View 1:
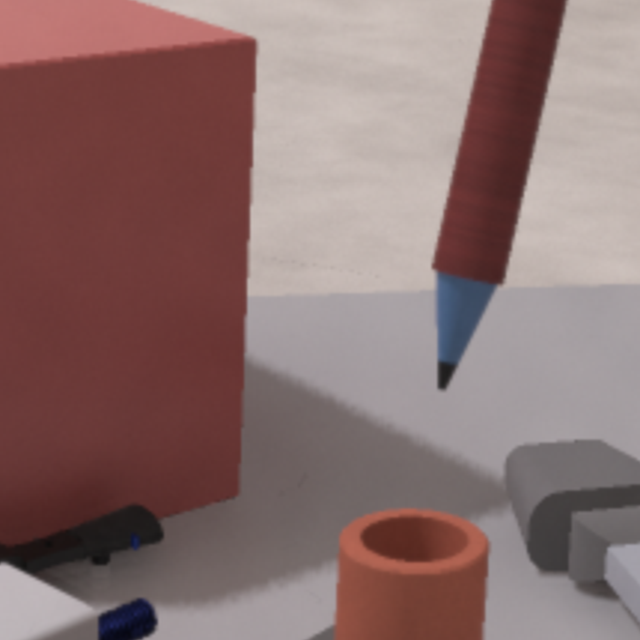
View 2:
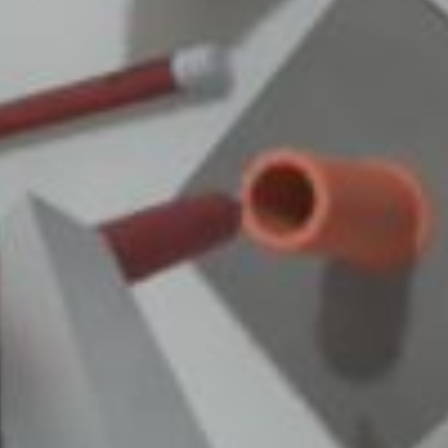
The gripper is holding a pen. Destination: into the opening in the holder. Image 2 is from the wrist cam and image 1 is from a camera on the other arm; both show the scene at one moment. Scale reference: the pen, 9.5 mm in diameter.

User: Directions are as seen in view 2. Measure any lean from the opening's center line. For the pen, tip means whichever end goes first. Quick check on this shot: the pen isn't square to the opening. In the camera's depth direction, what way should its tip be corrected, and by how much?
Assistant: Toward the camera, 14°
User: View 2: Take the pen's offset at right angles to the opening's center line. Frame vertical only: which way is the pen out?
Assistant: Toward the bottom
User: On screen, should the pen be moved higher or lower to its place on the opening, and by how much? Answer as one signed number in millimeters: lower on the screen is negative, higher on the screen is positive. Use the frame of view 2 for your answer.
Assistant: +2.4 mm
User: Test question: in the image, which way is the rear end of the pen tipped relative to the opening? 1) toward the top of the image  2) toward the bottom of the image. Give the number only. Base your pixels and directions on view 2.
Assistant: 2
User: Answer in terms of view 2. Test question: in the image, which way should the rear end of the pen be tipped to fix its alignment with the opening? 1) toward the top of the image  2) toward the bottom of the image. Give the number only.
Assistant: 1
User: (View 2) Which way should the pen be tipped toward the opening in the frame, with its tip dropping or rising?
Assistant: dropping
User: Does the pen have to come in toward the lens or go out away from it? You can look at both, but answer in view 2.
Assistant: out
